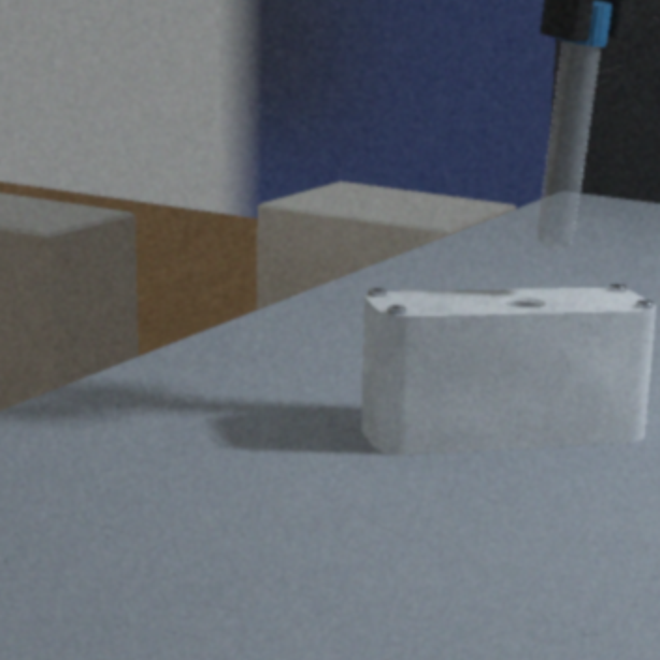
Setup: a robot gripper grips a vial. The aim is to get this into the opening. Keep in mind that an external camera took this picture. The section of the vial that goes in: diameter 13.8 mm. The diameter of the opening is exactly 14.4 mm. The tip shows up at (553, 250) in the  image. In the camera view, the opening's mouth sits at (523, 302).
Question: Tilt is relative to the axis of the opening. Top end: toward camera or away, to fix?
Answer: away
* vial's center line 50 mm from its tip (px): (571, 116)
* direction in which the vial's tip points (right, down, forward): [-0.14, 0.91, 0.40]
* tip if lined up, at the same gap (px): (525, 257)
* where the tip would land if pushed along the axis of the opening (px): (550, 294)
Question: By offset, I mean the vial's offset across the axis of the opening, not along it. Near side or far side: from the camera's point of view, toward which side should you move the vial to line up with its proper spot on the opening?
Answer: Near side
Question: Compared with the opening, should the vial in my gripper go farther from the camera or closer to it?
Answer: It should go closer to the camera.
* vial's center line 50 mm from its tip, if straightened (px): (561, 114)
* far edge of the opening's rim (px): (523, 297)
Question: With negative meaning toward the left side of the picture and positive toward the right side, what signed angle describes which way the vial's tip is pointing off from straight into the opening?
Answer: -4°
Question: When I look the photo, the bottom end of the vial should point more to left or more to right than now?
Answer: right
